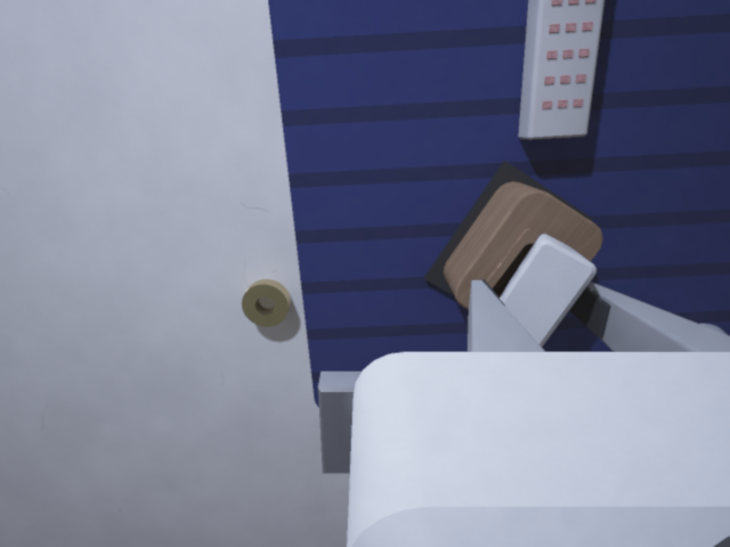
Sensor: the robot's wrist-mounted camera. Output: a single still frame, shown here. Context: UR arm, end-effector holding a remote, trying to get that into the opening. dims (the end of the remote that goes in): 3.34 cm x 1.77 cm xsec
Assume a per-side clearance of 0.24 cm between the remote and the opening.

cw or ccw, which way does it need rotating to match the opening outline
cw
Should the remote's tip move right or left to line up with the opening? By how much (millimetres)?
left, 6.5 mm
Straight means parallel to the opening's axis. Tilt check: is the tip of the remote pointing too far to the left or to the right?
right
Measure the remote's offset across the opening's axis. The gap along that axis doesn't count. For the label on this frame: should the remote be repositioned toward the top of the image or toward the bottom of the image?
Bottom
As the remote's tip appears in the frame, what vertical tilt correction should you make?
Tip tilted up
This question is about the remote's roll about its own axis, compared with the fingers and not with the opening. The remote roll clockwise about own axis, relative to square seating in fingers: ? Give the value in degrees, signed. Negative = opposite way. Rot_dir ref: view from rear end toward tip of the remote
29
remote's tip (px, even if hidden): x=539, y=266
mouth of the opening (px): x=523, y=277
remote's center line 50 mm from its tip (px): x=539, y=277
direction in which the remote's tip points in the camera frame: [0.41, -0.11, 0.91]
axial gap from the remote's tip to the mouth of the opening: 3.8 mm
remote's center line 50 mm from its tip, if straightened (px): x=588, y=305
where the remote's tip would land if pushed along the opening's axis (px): x=537, y=264
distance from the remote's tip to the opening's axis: 10.3 mm
